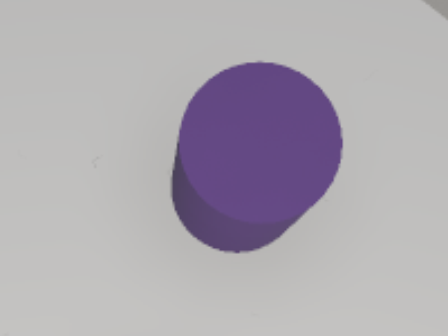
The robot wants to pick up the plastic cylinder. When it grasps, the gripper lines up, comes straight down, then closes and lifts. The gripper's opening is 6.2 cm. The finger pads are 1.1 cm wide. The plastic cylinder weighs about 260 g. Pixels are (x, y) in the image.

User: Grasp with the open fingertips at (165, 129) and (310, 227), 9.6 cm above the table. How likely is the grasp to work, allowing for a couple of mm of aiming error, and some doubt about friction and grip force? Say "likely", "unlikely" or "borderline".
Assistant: likely
